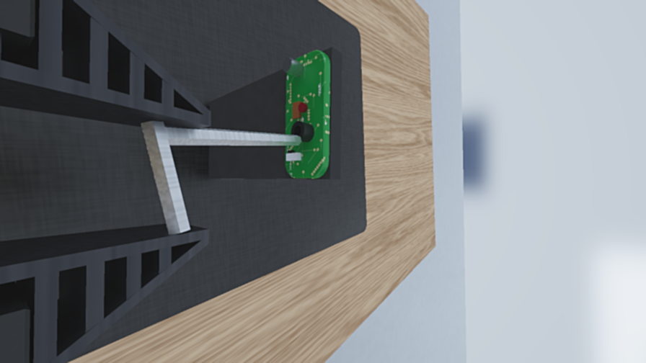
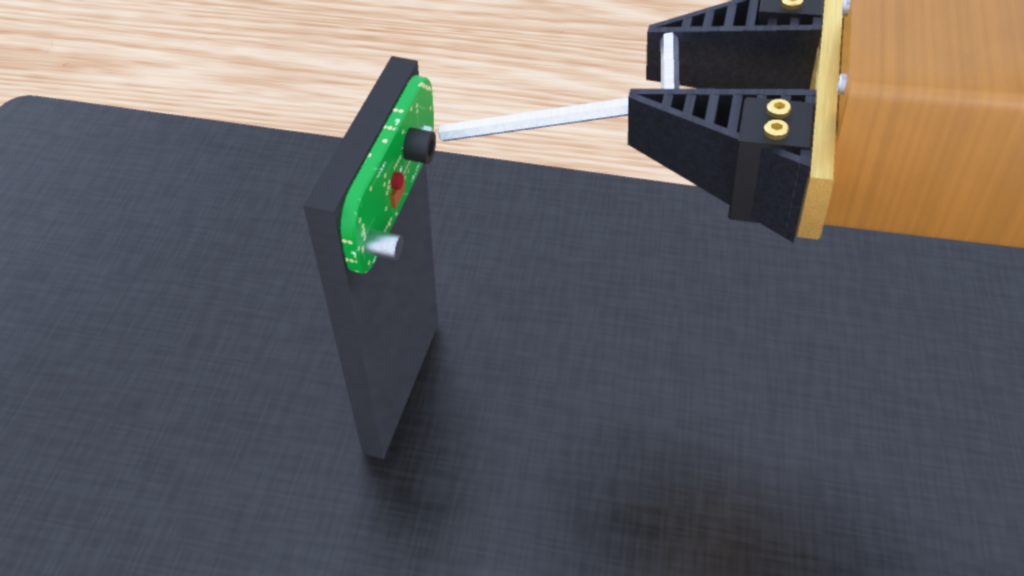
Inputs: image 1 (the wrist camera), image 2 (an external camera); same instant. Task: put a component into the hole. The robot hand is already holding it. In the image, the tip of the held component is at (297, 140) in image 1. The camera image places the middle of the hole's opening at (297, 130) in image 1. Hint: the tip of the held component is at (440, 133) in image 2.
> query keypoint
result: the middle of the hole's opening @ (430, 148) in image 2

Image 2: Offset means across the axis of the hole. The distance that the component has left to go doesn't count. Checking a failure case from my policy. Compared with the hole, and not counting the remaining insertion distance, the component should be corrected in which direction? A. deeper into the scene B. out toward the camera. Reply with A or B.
B
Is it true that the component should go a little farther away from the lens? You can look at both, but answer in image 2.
No
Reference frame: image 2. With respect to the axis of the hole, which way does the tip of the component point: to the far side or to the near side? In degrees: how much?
6° to the far side
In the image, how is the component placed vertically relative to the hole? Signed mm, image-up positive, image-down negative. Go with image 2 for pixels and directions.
+4.7 mm
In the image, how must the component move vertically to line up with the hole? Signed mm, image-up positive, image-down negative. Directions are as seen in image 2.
-4.7 mm
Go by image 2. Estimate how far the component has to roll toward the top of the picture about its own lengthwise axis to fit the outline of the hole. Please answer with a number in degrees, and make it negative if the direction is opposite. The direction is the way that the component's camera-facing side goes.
10
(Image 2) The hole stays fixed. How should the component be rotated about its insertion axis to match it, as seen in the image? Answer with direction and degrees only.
clockwise 10 degrees
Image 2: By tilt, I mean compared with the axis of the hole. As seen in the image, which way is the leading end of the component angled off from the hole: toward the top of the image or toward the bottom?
bottom
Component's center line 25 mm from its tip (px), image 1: (265, 139)
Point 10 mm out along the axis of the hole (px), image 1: (281, 127)
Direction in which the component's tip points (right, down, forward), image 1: [0.40, -0.13, 0.91]
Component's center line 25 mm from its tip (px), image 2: (521, 122)
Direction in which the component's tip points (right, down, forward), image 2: [-0.95, 0.08, 0.29]
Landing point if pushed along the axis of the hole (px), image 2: (436, 132)
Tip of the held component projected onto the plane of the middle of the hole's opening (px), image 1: (299, 140)
